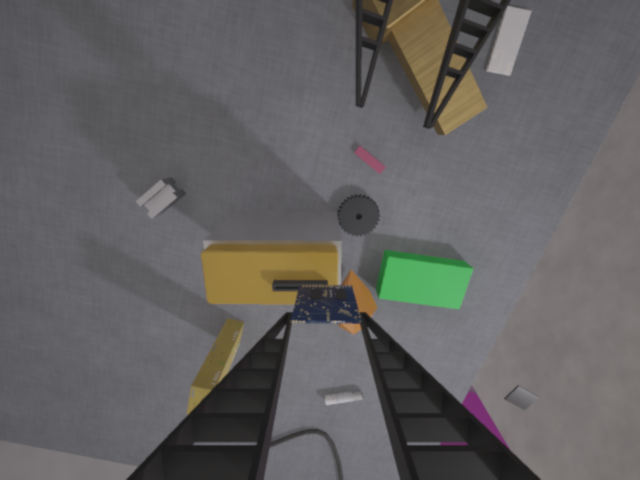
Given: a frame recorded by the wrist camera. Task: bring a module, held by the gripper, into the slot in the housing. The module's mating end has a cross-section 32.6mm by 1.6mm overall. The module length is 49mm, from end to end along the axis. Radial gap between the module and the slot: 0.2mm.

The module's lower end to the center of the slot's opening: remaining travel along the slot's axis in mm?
9.4 mm
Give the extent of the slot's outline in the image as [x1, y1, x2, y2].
[274, 286, 325, 289]
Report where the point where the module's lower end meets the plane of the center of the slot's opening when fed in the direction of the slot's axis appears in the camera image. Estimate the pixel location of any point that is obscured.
[325, 279]
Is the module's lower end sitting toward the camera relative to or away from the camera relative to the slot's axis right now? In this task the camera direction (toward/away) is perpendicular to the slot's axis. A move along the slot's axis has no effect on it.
toward
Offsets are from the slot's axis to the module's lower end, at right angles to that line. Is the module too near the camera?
Yes
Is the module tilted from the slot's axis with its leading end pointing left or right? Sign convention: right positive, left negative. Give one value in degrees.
1
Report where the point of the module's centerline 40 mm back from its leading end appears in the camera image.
[325, 314]
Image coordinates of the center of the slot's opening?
[300, 287]
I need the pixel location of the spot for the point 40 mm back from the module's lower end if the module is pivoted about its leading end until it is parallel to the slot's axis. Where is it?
[326, 324]
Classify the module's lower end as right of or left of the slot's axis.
right
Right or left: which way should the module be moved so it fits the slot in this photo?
left
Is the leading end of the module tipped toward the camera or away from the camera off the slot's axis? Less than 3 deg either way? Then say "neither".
away
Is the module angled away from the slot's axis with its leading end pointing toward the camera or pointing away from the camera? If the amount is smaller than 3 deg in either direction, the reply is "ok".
away
